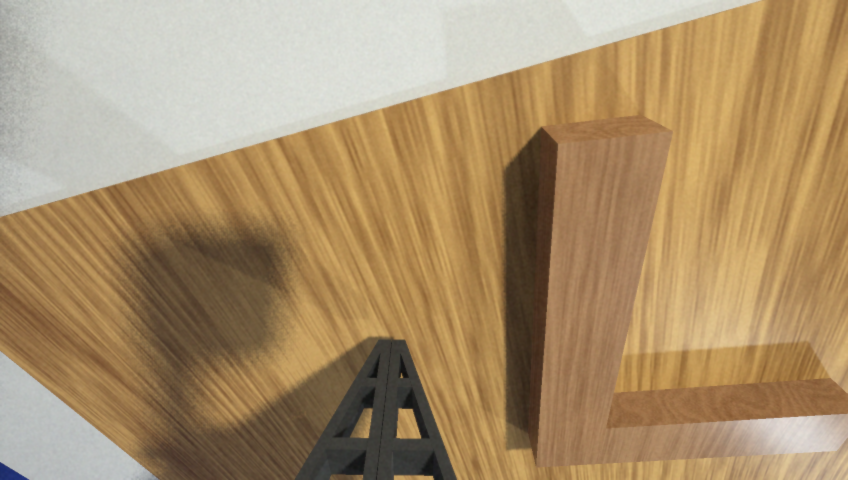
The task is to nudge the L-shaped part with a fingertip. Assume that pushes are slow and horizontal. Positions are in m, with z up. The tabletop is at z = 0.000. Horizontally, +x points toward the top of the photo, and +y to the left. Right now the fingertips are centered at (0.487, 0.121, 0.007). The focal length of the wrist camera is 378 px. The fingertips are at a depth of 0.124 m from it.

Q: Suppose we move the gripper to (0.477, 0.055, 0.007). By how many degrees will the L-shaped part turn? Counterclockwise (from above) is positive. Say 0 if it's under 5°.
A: 0

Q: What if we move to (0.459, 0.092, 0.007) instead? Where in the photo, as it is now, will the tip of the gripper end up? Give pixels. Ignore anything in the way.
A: (472, 400)

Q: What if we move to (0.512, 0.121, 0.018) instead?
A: (385, 311)
